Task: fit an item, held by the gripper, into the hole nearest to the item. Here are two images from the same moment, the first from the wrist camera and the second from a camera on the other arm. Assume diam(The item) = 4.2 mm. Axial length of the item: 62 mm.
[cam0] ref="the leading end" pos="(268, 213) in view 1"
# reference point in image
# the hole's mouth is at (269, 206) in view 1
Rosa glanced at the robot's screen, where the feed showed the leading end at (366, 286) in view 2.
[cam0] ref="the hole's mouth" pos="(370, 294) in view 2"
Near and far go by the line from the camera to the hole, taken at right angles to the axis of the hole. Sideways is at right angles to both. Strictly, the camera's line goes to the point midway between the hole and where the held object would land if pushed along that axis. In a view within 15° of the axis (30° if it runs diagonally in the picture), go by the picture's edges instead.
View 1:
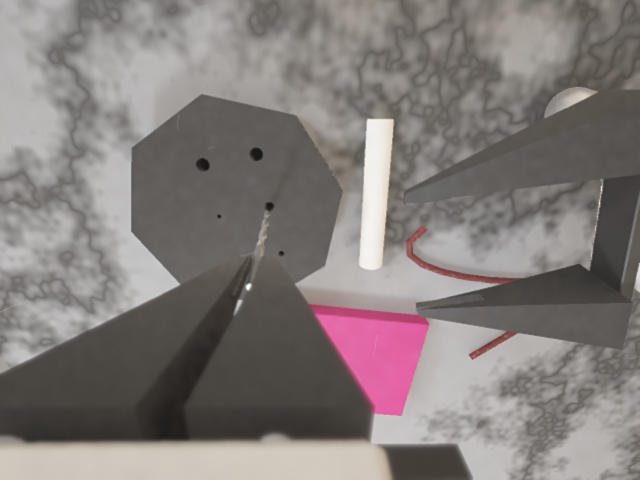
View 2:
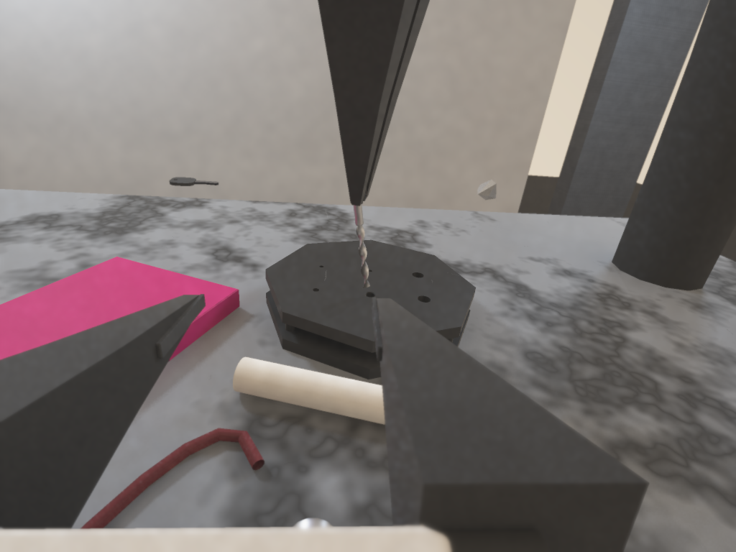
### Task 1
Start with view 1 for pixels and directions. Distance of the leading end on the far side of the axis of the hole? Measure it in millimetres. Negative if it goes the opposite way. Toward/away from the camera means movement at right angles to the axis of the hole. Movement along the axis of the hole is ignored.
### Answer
2.5
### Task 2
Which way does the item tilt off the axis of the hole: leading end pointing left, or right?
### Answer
Left
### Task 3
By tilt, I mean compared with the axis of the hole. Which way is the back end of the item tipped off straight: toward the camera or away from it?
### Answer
The back end is tipped away from the camera.
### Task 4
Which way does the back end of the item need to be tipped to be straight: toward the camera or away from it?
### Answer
The back end needs to be tipped toward the camera.
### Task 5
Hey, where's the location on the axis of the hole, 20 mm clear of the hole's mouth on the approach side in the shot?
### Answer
(265, 217)
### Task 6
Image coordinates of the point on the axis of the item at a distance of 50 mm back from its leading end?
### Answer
(255, 268)
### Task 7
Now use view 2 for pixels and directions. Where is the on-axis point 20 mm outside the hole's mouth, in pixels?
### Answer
(374, 260)
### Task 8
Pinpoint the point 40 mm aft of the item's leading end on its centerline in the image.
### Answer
(358, 213)
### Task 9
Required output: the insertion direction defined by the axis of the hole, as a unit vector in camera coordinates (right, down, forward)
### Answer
[-0.10, 0.89, 0.44]
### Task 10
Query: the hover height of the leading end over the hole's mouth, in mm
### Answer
4.1 mm
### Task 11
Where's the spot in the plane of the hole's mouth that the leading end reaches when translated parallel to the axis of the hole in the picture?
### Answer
(365, 293)
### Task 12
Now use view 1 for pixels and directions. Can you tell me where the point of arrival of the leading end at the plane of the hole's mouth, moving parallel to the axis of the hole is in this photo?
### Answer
(269, 211)
